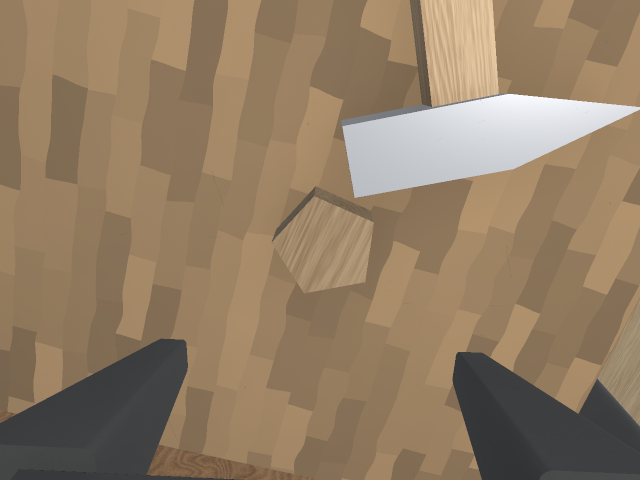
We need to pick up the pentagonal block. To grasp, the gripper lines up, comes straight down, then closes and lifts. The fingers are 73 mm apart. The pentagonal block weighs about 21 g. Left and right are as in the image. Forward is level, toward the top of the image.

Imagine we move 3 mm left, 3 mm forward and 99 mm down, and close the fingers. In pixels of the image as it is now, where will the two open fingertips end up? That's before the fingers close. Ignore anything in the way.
[242, 231] and [396, 238]

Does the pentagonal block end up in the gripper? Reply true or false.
false

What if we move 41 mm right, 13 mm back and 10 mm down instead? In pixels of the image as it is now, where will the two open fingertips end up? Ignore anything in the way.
[334, 376] and [578, 387]
